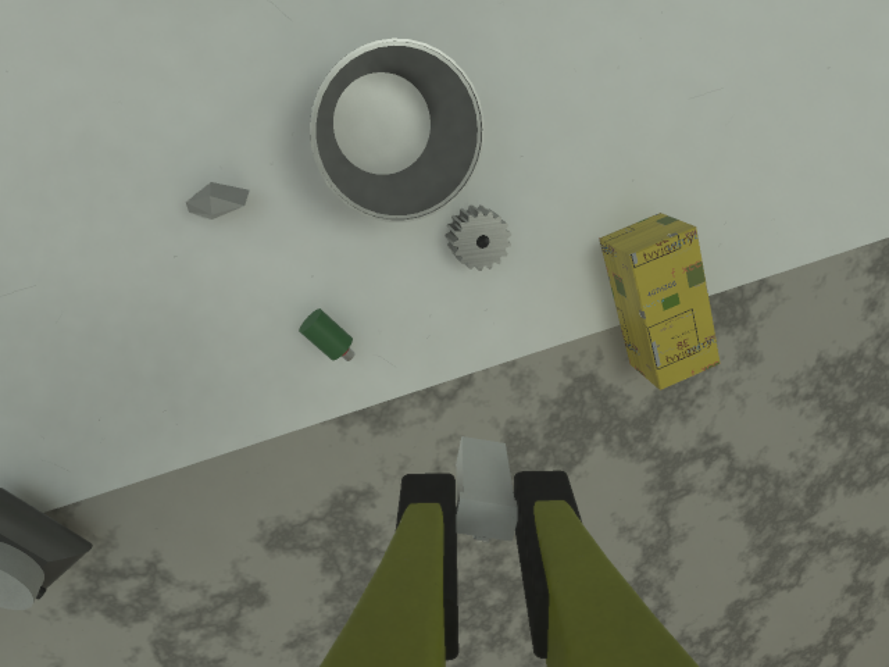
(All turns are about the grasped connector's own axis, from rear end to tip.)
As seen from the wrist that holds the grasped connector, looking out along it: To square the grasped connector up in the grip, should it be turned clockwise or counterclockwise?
Counterclockwise
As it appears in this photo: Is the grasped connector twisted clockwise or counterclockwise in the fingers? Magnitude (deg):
11.6 deg clockwise
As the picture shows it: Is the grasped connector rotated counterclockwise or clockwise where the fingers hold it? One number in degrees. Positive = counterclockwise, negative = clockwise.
-11.6
